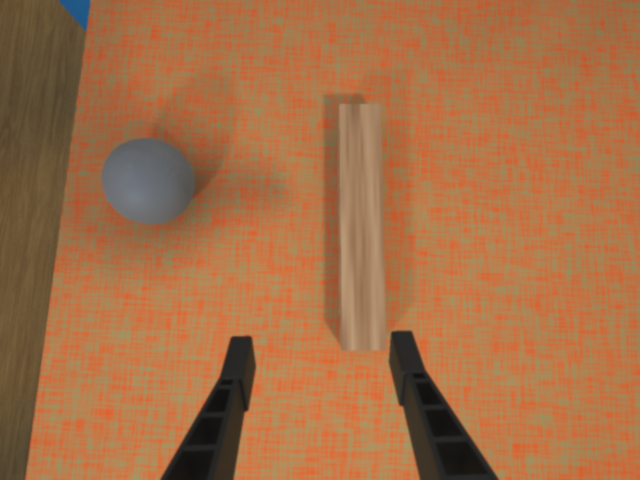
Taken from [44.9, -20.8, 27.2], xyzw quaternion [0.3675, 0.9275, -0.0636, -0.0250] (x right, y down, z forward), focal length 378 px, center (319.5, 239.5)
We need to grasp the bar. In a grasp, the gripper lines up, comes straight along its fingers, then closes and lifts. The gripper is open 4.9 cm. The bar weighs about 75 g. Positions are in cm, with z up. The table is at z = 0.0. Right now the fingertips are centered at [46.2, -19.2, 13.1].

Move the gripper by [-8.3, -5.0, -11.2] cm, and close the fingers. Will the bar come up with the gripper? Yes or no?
Yes

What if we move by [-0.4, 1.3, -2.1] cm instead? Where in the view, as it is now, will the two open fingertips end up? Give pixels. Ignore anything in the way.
[290, 360] and [408, 356]

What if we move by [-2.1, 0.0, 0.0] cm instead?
[297, 312] and [430, 308]
